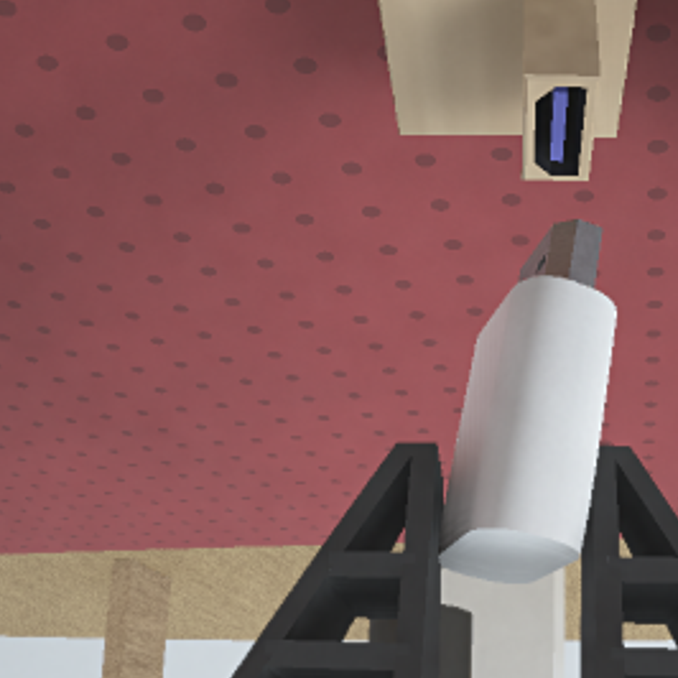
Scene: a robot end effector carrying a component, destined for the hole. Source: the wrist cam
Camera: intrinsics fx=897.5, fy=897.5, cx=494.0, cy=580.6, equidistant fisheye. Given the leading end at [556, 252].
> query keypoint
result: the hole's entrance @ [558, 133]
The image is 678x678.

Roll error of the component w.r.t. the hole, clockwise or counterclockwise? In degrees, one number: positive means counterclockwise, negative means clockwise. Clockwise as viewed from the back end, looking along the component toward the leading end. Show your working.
Across its leading end, its midline runs from [536, 245] to [575, 259]
Matched to the hole, that would run from [535, 249] to [577, 255]
So it's rolled about 19° clockwise
Final answer: -19

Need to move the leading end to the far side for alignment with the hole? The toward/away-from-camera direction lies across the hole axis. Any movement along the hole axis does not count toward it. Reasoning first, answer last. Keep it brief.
Leading end at [556, 252], hole at [558, 133]
Gap along the axis ≈ 11.1 mm
Pushed straight in, it lands at [555, 173]
Its miss has a component of 39.4 px to the far side
Scale that way ≈ 5.82 px/mm
Offset = 39.4 / 5.82 = 6.8 mm
Final answer: No

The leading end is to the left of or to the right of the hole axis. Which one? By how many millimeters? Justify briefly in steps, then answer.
Leading end at [556, 252], hole at [558, 133]
Gap along the axis ≈ 11.1 mm
Pushed straight in, it lands at [555, 173]
Its miss has a component of 4.0 px left
Scale that way ≈ 9.23 px/mm
Offset = 4.0 / 9.23 = 0.4 mm
Final answer: 0.4 mm left

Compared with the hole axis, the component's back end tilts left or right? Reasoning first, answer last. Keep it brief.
Leading end at [556, 252]
30 mm back along its center line: [510, 516]
If it were straight, that would be at [557, 521]
The difference has a component of 46.5 px left
At about 10.76 px/mm, that's 46.5 / 10.76 = 4.3 mm
Its back end leans asin(4.3 / 30) = 8° that way, so its leading end points right
Final answer: Left
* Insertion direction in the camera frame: [0.02, -0.97, 0.23]
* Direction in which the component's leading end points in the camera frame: [0.17, -0.96, 0.24]
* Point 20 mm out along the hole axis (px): [561, 288]
